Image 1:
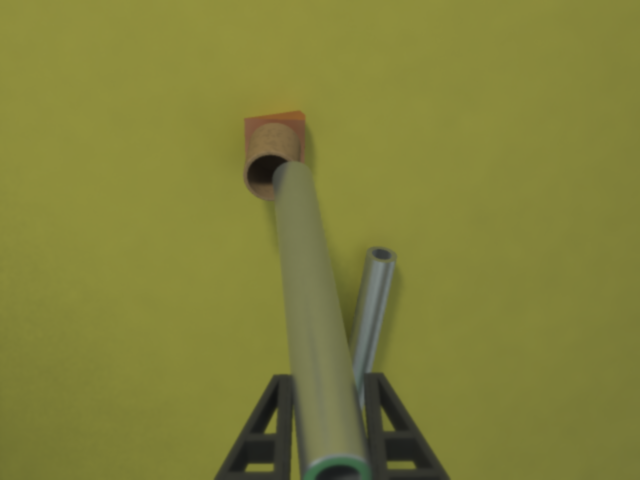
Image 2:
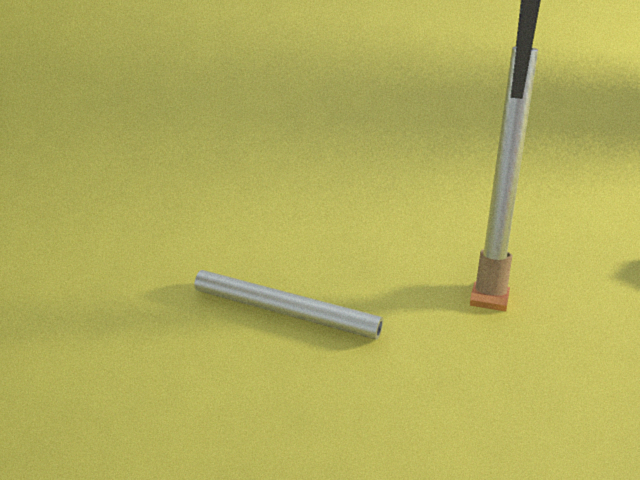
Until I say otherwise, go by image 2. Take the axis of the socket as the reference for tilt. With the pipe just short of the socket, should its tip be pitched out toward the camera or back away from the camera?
Out toward the camera

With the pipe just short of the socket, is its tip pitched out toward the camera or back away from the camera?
Back away from the camera

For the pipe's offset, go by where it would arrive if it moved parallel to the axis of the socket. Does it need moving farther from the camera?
Yes.

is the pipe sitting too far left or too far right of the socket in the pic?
too far left

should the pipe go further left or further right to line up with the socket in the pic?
further right
